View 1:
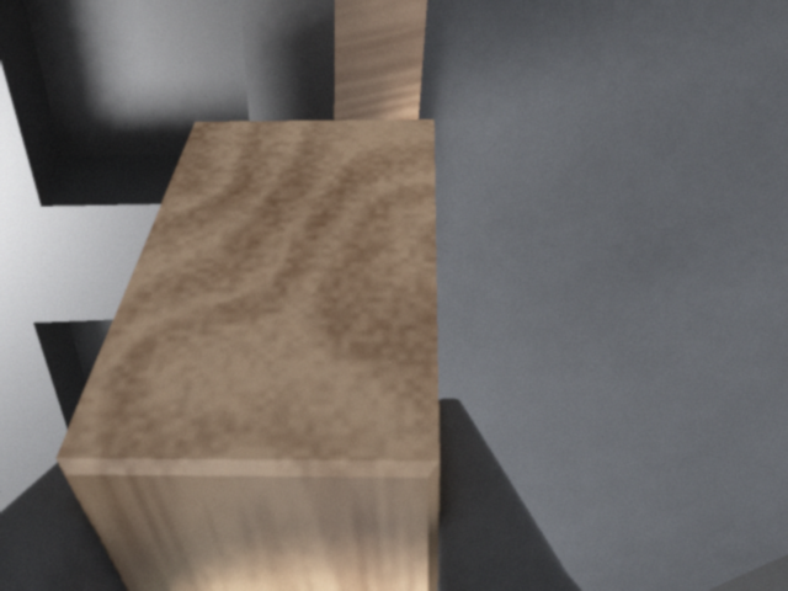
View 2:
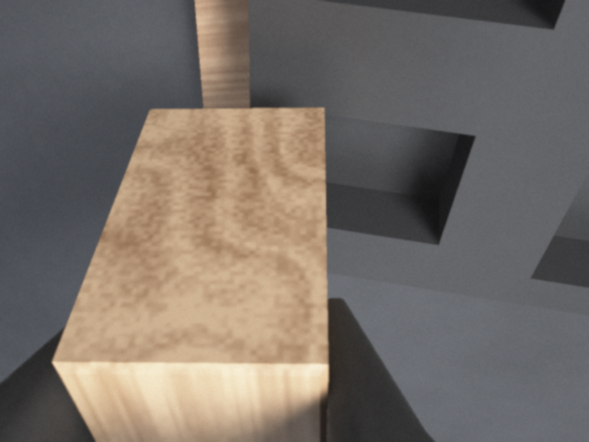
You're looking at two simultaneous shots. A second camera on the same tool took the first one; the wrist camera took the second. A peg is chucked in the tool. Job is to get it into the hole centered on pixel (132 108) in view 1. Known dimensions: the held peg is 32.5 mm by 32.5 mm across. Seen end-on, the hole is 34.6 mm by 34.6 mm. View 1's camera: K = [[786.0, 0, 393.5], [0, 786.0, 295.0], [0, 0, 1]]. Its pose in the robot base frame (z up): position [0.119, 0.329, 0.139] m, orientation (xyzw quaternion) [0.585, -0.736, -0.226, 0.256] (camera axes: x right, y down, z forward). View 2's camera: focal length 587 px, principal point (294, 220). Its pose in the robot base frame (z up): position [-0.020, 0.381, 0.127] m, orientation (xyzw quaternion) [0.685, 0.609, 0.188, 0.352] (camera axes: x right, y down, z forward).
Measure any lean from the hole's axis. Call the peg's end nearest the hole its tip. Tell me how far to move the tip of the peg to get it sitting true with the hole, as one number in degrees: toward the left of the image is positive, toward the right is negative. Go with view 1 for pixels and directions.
7°
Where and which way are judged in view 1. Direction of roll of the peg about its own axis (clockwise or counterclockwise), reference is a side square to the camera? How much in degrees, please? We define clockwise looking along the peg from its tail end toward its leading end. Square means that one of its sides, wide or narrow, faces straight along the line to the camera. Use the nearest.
counterclockwise, 12°
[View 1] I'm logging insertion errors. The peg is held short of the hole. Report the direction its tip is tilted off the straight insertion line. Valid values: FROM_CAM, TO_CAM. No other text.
TO_CAM
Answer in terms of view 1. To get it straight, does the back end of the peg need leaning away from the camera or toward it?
Toward the camera
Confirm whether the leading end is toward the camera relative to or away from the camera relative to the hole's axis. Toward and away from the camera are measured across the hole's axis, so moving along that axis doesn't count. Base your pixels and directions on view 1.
away
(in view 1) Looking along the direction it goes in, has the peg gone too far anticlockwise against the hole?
Yes
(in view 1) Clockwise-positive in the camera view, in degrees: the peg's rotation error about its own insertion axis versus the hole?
-5°
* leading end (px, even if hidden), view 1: (325, 213)
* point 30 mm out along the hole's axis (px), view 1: (98, 218)
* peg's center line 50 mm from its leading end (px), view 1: (280, 503)
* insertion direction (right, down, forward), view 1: [-0.11, -0.63, 0.77]
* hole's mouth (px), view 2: (380, 184)
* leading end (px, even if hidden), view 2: (244, 174)
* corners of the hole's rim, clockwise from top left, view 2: (311, 112), (476, 135), (438, 245), (302, 223)
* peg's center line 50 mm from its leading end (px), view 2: (212, 391)
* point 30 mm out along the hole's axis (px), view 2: (369, 286)
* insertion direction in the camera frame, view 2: [0.17, -0.71, 0.68]
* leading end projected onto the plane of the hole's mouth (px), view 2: (259, 131)
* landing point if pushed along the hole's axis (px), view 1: (321, 164)
